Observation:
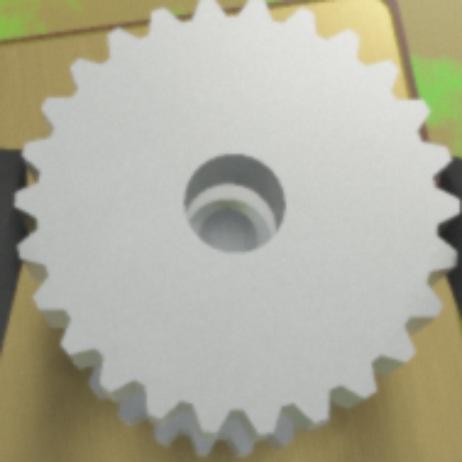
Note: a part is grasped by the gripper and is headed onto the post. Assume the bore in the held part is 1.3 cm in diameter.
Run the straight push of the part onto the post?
Yes. It's lined up and straight, so push it straight on.
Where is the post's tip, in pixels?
(228, 238)
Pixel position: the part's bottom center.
(229, 230)
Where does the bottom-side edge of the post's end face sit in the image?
(229, 268)
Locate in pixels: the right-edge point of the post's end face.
(258, 238)
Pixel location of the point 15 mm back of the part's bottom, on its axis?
(233, 206)
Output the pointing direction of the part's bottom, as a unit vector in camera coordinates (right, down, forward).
[0.07, 0.36, 0.93]
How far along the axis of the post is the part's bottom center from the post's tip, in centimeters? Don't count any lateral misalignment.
Unclear from nearly end-on: roughly 0.4 to 2.4 cm. A look from the side would settle it.
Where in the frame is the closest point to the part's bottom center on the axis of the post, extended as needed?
(229, 230)
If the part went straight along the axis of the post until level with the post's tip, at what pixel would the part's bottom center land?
(228, 238)
